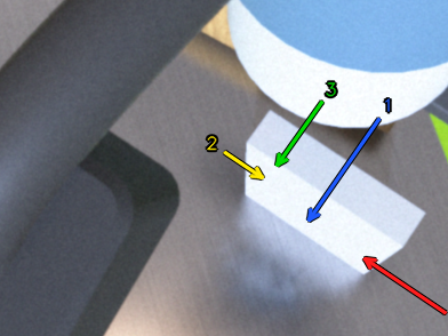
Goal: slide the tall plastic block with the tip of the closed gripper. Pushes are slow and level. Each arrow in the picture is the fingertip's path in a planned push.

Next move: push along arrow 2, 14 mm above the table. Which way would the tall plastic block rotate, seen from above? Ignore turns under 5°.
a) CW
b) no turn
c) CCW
b
